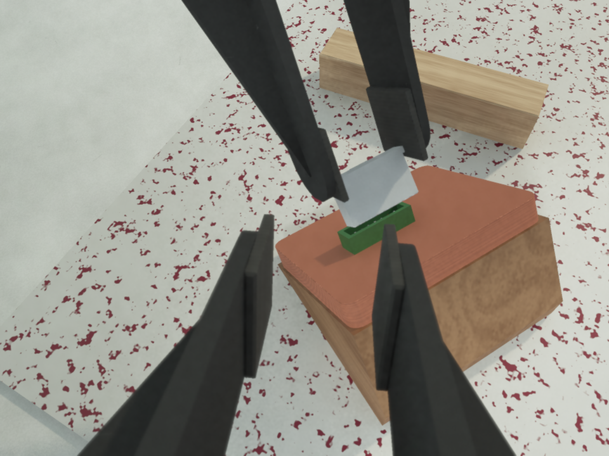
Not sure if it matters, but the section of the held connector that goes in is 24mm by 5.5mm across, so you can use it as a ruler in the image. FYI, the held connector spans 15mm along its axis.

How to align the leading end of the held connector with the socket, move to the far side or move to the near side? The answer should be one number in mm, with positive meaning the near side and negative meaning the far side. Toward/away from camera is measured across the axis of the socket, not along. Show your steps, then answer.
Leading end at (383, 209), socket at (373, 218)
Gap along the axis ≈ 17.5 mm
Pushed straight in, it lands at (398, 256)
Its miss has a component of 43.3 px to the near side
Scale that way ≈ 1.31 px/mm
Offset = 43.3 / 1.31 = 33.1 mm
Answer: -33.1

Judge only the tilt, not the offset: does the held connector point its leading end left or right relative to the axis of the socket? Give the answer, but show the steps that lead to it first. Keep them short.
Leading end at (383, 209)
10 mm back along its center line: (370, 180)
If it were straight, that would be at (374, 180)
The difference has a component of 3.2 px left
At about 3.34 px/mm, that's 3.2 / 3.34 = 1.0 mm
Its tail end leans asin(1.0 / 10) = 6° that way, so its leading end points right
Answer: Right

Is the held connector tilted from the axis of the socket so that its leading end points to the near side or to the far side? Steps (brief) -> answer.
If it were straight, the held connector would be seen about 65° from end-on
It's seen about 77° from end-on
Its tail end leans 77 - 65 = 12° to the far side, so its leading end points to the near side
Answer: Near side

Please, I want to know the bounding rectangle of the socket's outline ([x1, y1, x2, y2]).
[343, 202, 404, 235]

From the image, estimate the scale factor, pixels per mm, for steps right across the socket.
2.6

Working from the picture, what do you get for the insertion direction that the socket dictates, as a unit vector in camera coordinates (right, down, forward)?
[0.33, 0.85, 0.40]

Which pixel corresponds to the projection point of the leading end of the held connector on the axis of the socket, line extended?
(360, 177)
